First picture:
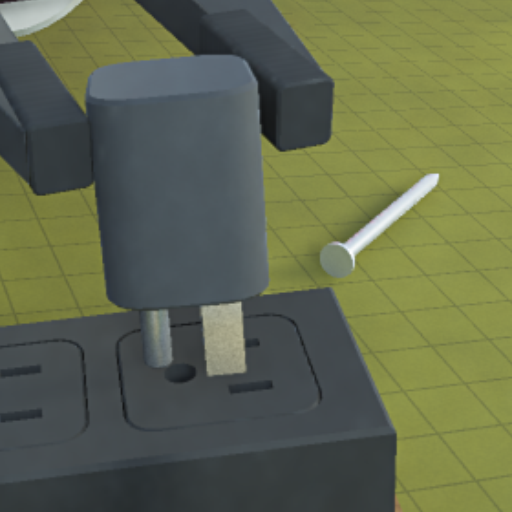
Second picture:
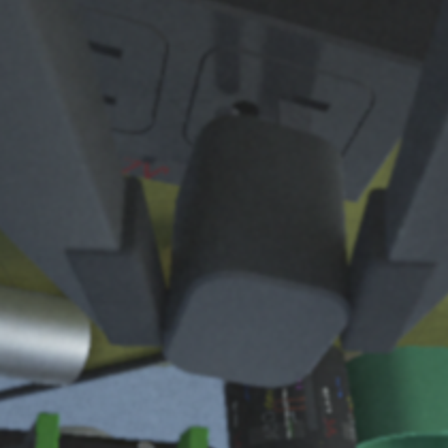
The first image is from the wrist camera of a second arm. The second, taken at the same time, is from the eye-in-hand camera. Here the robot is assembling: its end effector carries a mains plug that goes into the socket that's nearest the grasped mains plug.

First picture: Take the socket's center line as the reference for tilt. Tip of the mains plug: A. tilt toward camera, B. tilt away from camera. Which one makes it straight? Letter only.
B

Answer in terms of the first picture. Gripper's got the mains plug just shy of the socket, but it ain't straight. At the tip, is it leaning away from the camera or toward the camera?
Toward

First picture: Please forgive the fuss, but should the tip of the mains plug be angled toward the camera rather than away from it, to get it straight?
No

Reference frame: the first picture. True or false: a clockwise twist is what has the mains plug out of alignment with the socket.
True

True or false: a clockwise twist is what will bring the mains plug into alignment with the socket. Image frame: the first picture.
False

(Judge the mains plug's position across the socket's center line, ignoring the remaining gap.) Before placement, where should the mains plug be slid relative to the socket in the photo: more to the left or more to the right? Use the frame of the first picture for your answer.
It should be slid more to the right.

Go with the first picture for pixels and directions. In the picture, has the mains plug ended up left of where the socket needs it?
Yes

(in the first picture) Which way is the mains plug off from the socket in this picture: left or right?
left
